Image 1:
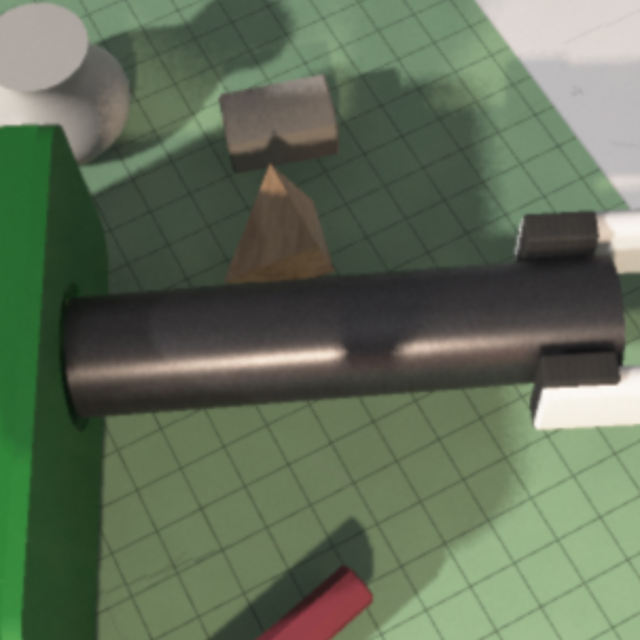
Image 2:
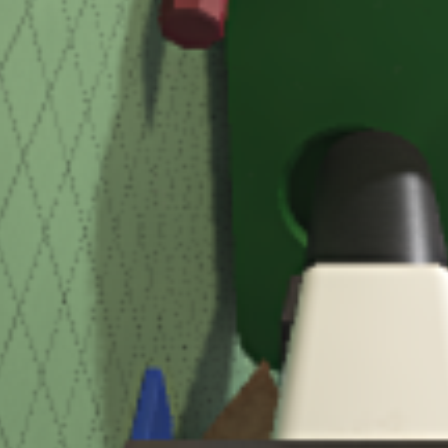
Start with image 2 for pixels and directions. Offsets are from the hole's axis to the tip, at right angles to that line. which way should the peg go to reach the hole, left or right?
left

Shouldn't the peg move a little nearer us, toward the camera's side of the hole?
No

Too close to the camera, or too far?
Too close.
